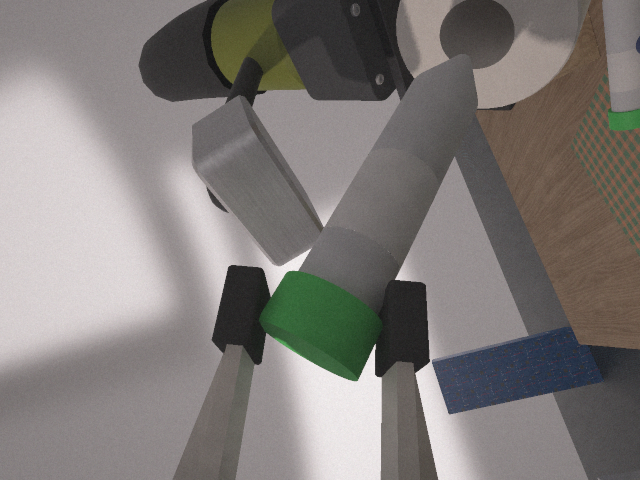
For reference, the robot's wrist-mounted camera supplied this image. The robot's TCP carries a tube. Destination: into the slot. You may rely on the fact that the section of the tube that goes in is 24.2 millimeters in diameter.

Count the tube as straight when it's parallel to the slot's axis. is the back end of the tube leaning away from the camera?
yes
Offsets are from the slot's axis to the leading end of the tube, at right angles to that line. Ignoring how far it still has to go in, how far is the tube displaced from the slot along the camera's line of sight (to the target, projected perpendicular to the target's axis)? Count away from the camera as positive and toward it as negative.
+4 mm
